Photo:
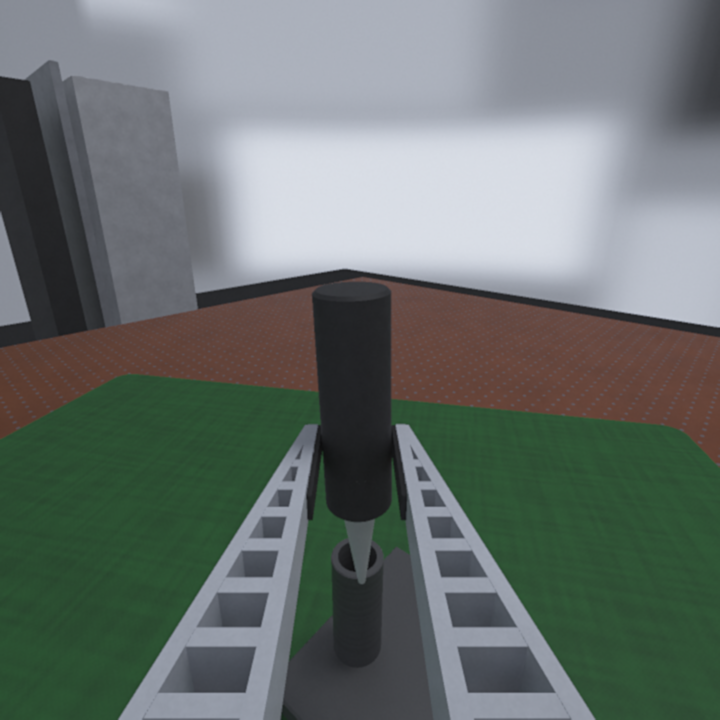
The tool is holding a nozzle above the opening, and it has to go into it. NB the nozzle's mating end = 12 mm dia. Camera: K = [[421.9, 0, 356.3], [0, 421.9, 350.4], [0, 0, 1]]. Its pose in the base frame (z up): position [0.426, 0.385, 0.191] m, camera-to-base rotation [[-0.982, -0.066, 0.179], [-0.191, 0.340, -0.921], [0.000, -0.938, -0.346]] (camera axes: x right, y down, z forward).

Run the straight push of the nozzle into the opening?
Not yet. Shift the nozzle 1.6 mm left and 17.0 mm away from the camera. Then slide it straight in.

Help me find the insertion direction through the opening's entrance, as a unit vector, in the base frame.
[0.00, 0.00, -1.00]

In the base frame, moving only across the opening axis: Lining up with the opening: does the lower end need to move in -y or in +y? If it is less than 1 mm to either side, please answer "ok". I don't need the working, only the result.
-y

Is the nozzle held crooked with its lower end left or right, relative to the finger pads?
Right

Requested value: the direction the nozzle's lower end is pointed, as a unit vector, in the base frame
[-0.03, 0.00, -1.00]

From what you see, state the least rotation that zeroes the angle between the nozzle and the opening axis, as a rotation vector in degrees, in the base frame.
[0, -2, 0]
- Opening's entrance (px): [357, 555]
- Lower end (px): [361, 580]
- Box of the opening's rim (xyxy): [337, 540, 376, 572]
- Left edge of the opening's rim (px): [337, 555]
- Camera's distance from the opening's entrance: 18.4 cm
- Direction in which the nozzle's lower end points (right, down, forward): [0.03, 0.94, 0.34]
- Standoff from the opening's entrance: 6.3 mm
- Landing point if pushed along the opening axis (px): [361, 594]
